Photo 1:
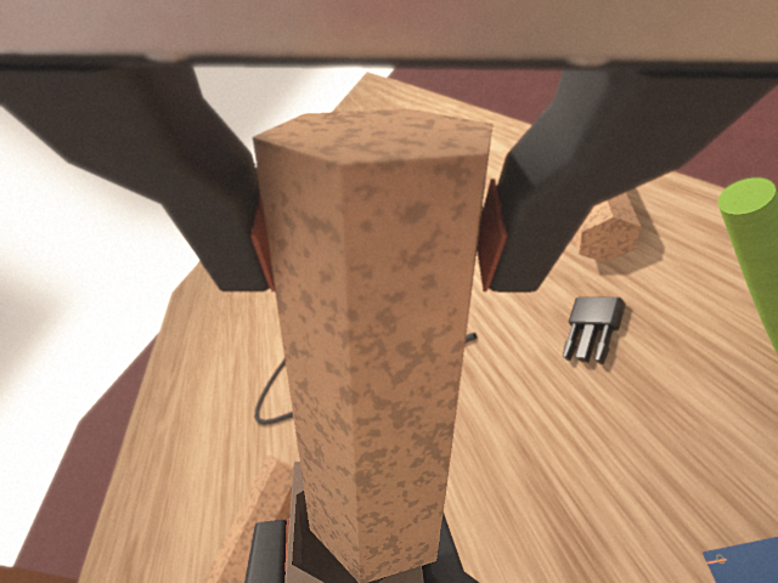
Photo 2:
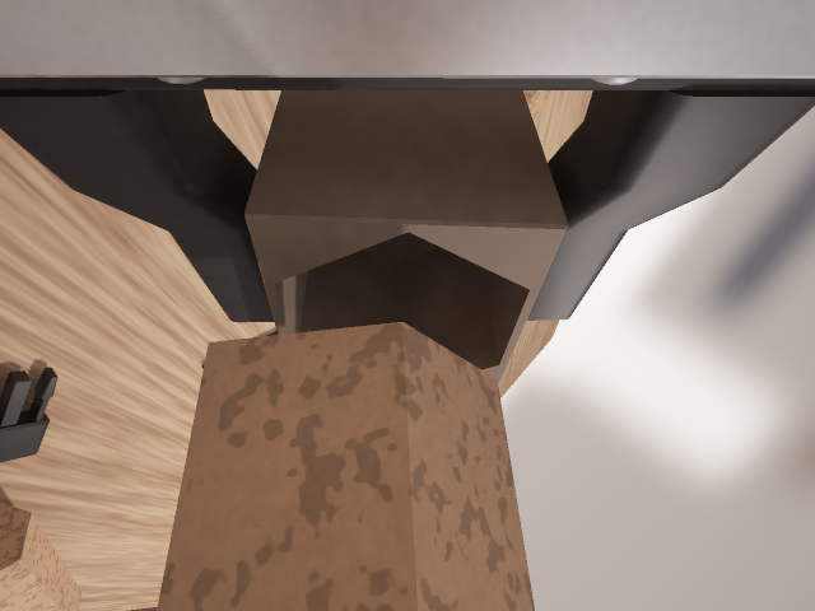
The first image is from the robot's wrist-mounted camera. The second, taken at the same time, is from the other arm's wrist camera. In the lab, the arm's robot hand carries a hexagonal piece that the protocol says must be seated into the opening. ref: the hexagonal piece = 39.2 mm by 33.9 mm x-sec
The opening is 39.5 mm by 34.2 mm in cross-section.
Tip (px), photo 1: (380, 510)
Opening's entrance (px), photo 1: (352, 523)
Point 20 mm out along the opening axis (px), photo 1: (353, 488)
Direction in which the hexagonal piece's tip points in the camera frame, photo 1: [-0.01, 0.85, 0.53]
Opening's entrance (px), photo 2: (400, 329)
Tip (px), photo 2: (344, 393)
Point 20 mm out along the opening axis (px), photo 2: (401, 461)
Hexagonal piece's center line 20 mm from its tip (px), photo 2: (341, 571)
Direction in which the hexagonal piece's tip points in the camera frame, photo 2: [-0.05, -0.85, 0.53]
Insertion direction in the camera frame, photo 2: [-0.02, -0.79, 0.62]
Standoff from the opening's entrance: 12.1 mm
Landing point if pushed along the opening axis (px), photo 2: (350, 318)
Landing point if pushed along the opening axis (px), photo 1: (378, 530)

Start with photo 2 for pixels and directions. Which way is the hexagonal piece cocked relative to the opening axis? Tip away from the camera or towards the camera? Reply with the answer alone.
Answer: Towards

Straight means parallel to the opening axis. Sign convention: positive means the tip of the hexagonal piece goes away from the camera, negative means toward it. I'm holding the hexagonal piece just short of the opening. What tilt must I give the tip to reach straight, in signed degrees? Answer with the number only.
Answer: 6

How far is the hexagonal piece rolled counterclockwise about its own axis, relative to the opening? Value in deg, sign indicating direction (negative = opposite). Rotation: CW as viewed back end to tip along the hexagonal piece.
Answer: -19

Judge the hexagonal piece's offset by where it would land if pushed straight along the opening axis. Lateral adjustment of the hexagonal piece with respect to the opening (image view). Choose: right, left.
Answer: Right

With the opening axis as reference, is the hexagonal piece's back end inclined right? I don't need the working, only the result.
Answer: Yes

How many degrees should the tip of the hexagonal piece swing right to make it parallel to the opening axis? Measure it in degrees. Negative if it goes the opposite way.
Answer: 2

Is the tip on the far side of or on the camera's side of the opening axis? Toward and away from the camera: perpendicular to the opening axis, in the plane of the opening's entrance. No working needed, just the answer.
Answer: Camera's side

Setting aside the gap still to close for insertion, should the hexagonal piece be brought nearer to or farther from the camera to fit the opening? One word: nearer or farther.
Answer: farther

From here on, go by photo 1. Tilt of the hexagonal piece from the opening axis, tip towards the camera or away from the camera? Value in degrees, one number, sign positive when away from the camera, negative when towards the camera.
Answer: -6

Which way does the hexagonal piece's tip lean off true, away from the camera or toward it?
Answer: Toward

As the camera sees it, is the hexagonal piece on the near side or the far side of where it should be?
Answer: the near side
